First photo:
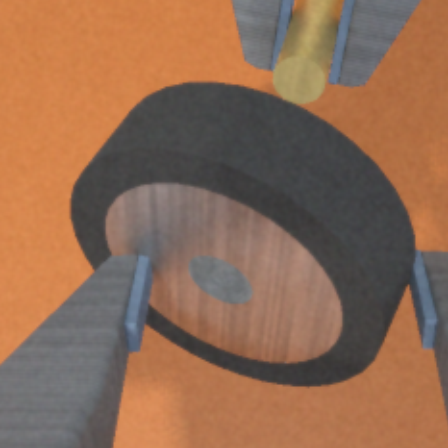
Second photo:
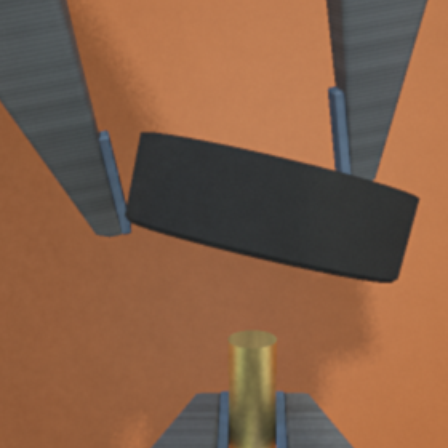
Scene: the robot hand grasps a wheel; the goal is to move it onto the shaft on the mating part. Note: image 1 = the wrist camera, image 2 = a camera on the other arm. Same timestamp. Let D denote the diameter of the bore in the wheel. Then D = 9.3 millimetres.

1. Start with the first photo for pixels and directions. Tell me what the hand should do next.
Swing the wheel's rear end 11.9° to the right and 12.8° nearer to the camera, pivoting on its leading end. Move the wheel 16 mm nearer to the camera. Then slide it straight on.
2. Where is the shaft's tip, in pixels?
(298, 80)
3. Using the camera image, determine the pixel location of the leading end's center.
(262, 209)
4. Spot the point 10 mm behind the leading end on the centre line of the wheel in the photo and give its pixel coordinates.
(231, 261)
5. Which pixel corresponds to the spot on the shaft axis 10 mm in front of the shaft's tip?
(287, 120)
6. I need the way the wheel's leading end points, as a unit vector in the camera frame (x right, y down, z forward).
[0.41, -0.70, 0.58]
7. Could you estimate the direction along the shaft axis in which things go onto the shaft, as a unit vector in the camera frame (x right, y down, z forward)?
[0.17, -0.63, 0.76]
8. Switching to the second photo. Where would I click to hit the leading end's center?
(261, 250)
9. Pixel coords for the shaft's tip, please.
(252, 339)
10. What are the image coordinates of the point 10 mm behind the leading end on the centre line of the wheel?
(275, 189)
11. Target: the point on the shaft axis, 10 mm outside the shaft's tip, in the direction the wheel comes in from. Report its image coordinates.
(252, 273)
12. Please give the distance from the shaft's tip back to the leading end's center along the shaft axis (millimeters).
9
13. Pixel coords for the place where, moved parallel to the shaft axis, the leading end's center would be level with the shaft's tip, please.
(261, 304)
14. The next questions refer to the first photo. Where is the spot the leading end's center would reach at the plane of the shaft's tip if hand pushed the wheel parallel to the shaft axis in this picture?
(273, 171)
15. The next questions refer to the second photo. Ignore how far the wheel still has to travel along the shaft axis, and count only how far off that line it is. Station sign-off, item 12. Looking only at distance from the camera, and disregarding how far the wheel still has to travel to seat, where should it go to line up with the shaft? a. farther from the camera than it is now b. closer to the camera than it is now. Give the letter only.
b
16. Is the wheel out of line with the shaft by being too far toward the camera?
No
